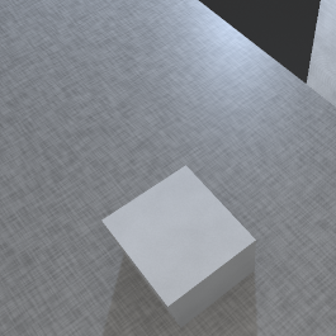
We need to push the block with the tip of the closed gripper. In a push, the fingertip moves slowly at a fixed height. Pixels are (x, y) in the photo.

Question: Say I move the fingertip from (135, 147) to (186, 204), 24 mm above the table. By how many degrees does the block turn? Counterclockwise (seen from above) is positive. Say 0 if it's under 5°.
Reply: -13
